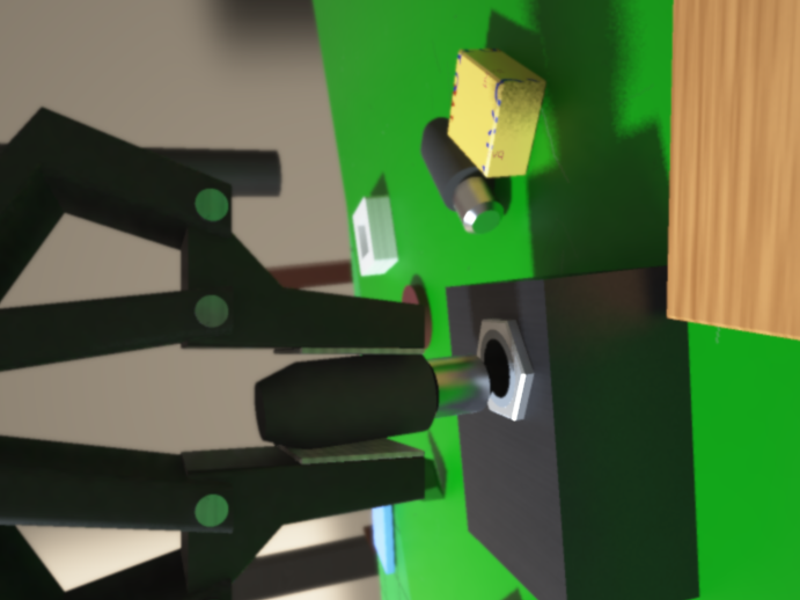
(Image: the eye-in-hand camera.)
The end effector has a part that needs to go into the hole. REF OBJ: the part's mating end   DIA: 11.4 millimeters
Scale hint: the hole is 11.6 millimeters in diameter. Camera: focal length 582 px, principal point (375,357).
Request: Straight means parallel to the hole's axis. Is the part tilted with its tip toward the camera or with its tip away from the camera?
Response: It's tilted 8.5° with its tip away from the camera.
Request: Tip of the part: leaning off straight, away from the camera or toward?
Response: Away
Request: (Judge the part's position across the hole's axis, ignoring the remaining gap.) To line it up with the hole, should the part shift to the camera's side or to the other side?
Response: the camera's side
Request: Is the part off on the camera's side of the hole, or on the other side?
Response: the other side
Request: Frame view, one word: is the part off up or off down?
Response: down
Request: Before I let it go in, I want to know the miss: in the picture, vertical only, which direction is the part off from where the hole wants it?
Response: Down
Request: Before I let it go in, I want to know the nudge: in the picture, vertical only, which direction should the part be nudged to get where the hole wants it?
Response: Up
